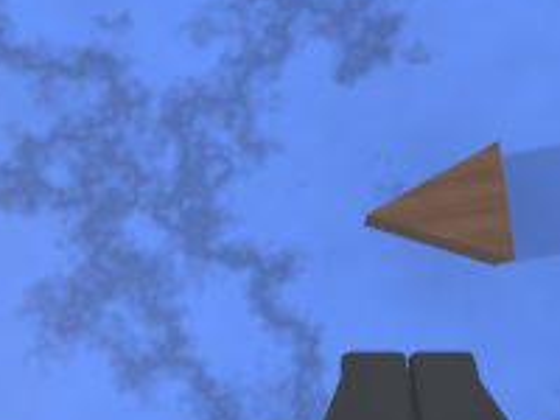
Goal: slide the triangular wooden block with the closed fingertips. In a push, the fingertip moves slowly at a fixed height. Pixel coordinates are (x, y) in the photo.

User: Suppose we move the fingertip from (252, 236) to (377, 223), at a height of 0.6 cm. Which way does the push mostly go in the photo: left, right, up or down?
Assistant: right

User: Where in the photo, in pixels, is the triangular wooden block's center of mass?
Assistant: (452, 210)

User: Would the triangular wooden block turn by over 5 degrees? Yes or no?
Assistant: No
